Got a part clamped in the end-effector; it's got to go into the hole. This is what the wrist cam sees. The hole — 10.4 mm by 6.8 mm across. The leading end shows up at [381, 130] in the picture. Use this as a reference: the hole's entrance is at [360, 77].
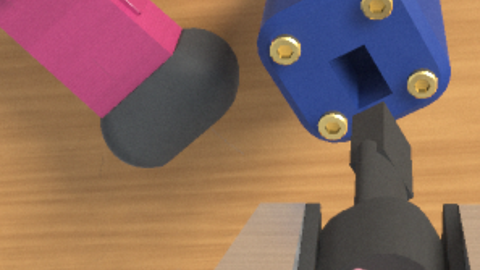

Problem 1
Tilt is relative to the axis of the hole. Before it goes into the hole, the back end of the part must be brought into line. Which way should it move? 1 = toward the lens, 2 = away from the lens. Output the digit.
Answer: 2
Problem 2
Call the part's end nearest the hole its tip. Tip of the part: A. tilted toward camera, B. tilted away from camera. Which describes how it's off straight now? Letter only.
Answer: B
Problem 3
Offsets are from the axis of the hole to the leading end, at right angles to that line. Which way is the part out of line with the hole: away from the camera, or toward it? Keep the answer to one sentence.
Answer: It is out of line away from the camera.
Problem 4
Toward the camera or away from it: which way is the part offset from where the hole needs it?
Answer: Away
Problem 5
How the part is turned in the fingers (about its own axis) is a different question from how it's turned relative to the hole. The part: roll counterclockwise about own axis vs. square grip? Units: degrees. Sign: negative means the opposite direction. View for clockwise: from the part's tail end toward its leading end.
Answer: +29
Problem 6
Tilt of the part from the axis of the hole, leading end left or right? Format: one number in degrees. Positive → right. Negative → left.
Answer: +1
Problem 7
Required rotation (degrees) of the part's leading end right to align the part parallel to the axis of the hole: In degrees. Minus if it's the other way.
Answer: -1
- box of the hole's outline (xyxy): [328, 44, 393, 110]
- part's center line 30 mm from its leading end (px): [381, 234]
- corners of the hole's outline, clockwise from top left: [328, 61], [364, 44], [393, 93], [357, 110]
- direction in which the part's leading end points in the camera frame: [0.04, -0.47, 0.88]
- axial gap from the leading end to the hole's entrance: 14.0 mm
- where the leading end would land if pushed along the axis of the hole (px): [380, 89]
